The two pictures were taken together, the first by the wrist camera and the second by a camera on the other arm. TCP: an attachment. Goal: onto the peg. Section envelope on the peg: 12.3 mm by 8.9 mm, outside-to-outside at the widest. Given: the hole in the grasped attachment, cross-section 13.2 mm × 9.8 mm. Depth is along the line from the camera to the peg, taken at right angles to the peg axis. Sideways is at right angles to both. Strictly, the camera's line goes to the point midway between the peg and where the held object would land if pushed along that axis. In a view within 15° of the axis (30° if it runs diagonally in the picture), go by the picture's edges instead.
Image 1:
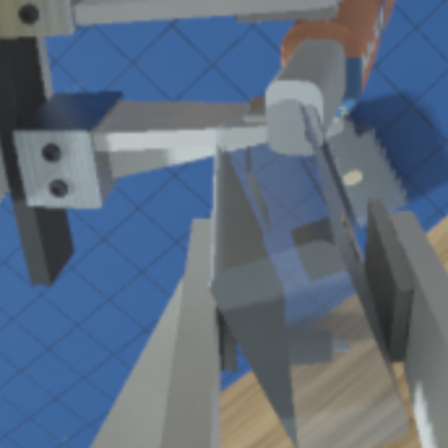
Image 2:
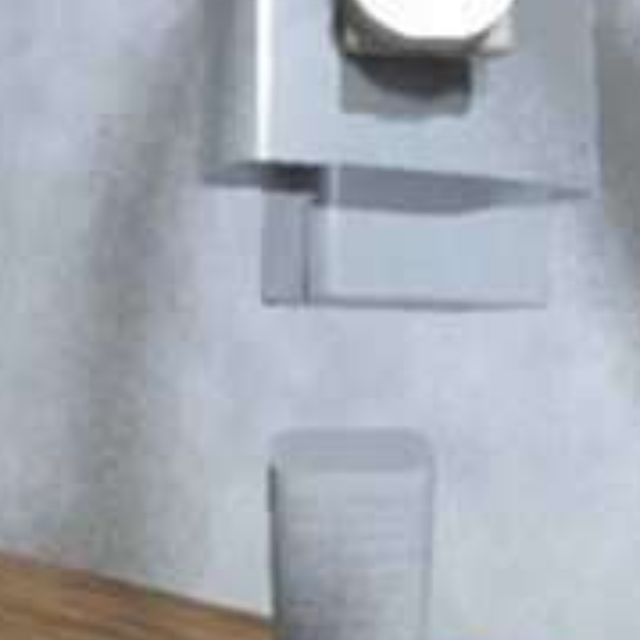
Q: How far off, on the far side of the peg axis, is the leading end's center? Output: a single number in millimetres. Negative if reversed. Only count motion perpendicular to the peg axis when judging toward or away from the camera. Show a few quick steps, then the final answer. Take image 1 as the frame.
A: Image 1: leading end at (288, 170), peg at (294, 118)
Image 2: leading end at (400, 306), peg at (351, 449)
Let g be the gap along the axis, d the offset away from image 1's camera, and s the offset to the right in image 1
s ≈ 2.8 mm
In image 1 it looks 6.9 mm out along the axis: 0.42 g + 0.91 d - 0.03 s = 6.9
In image 2 it looks 10.5 mm out along the axis: 0.93 g - 0.15 d + 0.35 s = 10.5
Solving: g = 10.7 mm, d = 2.7 mm
Final answer: 2.7
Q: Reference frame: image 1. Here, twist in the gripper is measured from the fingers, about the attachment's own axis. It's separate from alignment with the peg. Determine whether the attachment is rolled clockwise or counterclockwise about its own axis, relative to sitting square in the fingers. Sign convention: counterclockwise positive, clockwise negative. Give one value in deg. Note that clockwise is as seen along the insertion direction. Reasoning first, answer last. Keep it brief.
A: Across its leading end, its midline runs from (242, 185) to (334, 153)
Square in the fingers, that would run from (239, 171) to (336, 168)
So it's rolled about 20° counterclockwise
Final answer: 20
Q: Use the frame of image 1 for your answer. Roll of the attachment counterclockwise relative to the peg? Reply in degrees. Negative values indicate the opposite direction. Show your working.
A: Across its leading end, its midline runs from (242, 185) to (334, 153)
Matched to the peg, that would run from (239, 172) to (336, 167)
So it's rolled about 19° counterclockwise
Final answer: 19
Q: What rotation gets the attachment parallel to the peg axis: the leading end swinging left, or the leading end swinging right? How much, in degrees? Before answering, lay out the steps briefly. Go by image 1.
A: Leading end at (288, 170)
30 mm back along its center line: (307, 294)
If it were straight, that would be at (228, 285)
The difference has a component of 73.4 px right
At about 9.14 px/mm, that's 73.4 / 9.14 = 8.0 mm
Its back end leans asin(8.0 / 30) = 15° that way, so its leading end points left
Final answer: Right, 15°
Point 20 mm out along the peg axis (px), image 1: (262, 174)
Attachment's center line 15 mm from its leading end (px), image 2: (401, 105)
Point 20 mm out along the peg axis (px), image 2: (351, 181)
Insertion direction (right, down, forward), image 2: [0.03, 0.93, 0.37]
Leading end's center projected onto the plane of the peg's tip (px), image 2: (398, 442)
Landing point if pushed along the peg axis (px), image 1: (302, 140)
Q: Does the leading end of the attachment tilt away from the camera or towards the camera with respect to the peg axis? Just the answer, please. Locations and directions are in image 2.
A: Towards
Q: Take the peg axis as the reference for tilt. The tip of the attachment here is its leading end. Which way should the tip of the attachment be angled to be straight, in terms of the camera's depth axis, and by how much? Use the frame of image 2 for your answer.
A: Away from the camera, 17°
